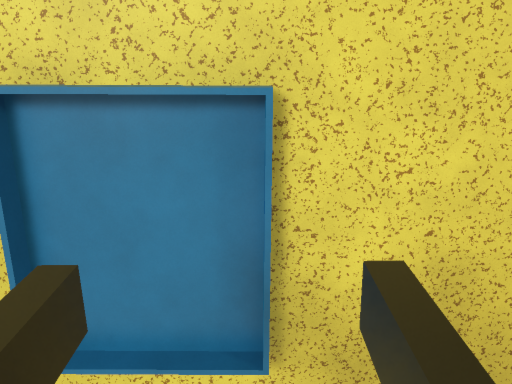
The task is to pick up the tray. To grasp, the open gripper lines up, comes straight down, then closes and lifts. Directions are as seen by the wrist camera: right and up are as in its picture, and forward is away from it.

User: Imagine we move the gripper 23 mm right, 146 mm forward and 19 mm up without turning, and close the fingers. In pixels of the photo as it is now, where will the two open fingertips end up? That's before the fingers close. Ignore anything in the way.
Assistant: [210, 213] and [341, 211]

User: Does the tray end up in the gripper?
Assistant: Yes.

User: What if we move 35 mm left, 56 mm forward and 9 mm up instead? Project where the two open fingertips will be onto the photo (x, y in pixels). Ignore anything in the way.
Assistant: [54, 244] and [248, 241]

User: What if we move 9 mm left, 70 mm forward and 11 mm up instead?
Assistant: [124, 238] and [305, 235]

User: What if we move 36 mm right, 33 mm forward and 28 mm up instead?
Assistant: [212, 202] and [434, 199]

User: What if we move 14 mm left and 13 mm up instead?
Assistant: [37, 256] and [313, 252]

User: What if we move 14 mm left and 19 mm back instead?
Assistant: [0, 315] and [323, 311]
